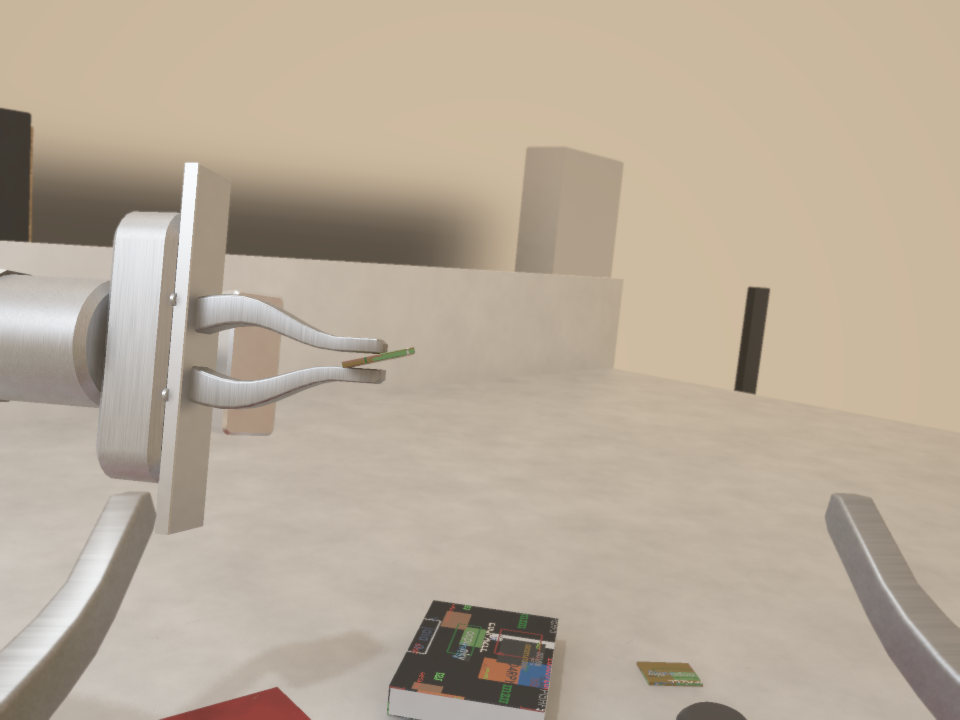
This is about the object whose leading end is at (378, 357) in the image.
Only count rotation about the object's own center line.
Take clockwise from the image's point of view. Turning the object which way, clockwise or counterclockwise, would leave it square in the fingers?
clockwise
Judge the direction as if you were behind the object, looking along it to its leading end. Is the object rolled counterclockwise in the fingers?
no
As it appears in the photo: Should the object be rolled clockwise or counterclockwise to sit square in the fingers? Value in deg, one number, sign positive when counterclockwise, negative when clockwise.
-15.9
